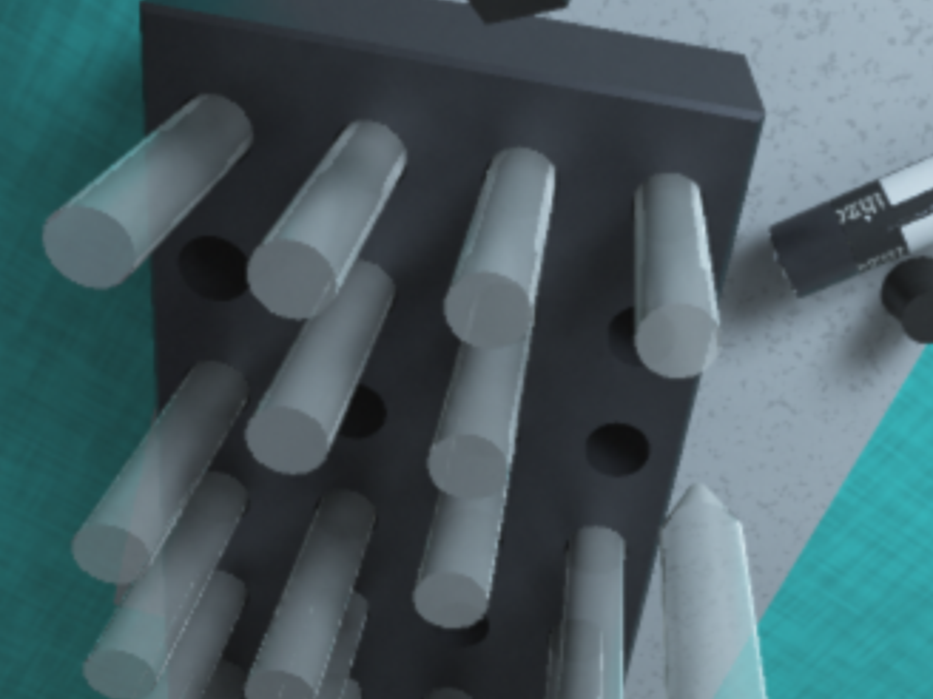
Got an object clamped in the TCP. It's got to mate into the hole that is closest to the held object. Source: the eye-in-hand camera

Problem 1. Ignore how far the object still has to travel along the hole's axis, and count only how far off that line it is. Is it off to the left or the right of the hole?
right
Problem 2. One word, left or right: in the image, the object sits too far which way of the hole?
right
